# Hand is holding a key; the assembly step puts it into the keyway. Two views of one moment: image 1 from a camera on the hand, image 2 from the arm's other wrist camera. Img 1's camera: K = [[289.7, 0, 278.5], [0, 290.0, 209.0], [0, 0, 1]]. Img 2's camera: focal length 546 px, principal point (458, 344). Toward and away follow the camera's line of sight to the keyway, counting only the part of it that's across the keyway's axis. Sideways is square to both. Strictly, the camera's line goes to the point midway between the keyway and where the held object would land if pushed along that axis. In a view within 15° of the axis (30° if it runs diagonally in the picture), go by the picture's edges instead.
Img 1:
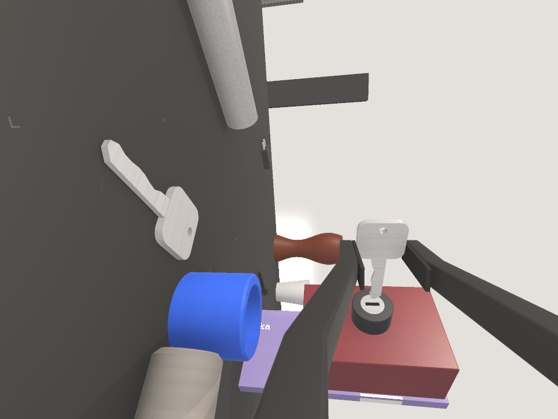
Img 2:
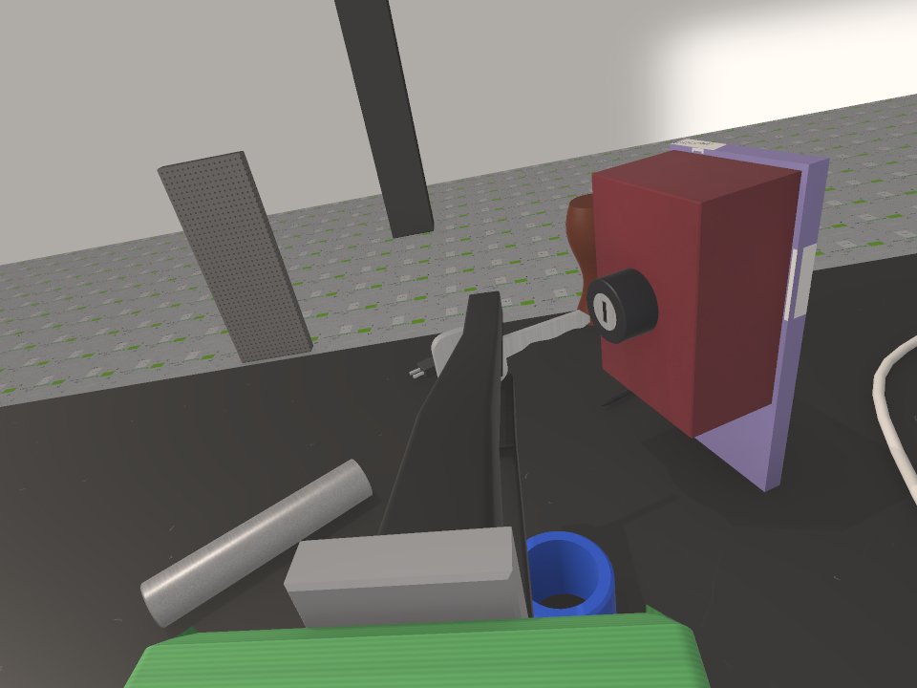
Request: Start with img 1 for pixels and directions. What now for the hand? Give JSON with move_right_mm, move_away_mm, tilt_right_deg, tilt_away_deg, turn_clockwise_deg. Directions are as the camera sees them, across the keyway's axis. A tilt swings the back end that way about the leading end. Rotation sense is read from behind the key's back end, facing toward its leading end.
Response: {"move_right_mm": 0.0, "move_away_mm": 0.1, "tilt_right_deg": 0, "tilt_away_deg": 0, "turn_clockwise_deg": 0}
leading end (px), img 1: (373, 297)
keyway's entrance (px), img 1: (372, 304)
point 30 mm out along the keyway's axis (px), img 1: (376, 269)
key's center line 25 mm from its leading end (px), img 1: (377, 267)
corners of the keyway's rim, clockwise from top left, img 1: (365, 302), (379, 302), (379, 305), (365, 305)
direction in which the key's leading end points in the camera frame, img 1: [0.10, 0.81, 0.57]
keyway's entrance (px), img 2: (604, 311)
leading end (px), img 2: (588, 317)
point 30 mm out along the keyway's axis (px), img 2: (528, 339)
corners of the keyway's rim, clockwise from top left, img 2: (602, 300), (606, 302), (607, 323), (603, 320)
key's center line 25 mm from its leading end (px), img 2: (524, 340)
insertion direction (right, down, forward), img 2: [0.92, -0.32, 0.23]
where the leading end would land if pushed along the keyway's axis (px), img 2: (604, 312)
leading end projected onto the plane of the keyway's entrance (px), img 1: (372, 304)
